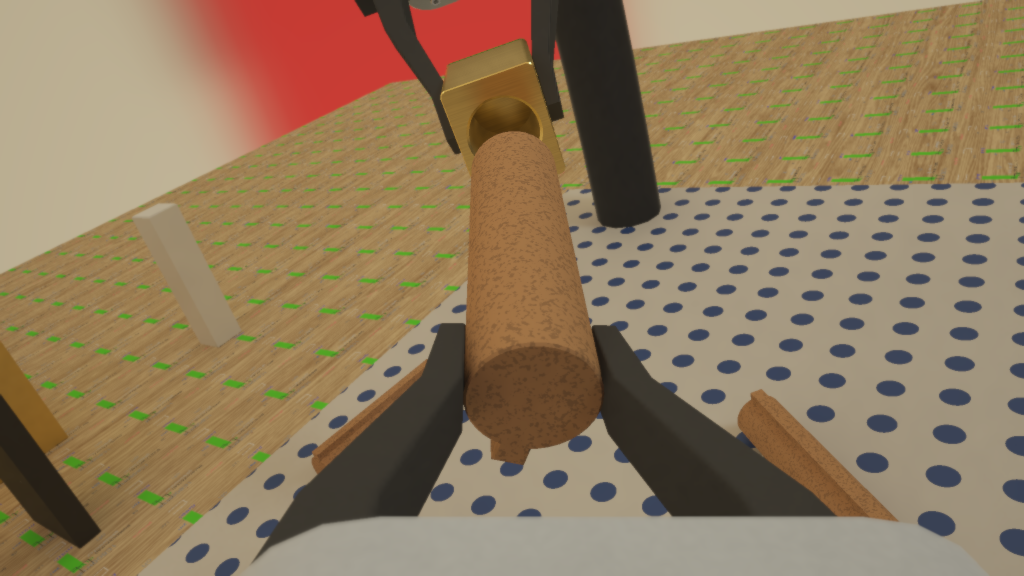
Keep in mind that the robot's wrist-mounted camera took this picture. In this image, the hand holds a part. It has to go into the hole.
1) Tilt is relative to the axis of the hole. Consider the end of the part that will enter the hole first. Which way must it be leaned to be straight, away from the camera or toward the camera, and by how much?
Away from the camera, 3°
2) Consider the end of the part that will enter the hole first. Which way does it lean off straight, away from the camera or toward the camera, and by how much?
Toward the camera, 3°
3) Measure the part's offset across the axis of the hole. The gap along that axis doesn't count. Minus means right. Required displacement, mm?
2 mm
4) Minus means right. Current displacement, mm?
-2 mm
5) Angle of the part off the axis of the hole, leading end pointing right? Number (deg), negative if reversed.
0
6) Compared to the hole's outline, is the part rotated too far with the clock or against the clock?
with
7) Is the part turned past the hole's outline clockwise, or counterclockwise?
clockwise
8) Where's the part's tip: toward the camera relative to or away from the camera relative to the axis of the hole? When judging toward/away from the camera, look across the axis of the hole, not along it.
toward
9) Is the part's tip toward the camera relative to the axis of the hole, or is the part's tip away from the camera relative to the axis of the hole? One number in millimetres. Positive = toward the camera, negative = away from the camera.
2
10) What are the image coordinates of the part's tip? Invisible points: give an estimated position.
(513,171)
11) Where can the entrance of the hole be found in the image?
(504,133)
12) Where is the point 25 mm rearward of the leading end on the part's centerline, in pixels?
(516,206)
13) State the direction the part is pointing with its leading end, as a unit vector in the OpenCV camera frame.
[-0.03, -0.54, 0.84]
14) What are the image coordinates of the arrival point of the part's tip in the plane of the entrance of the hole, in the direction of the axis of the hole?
(508,127)
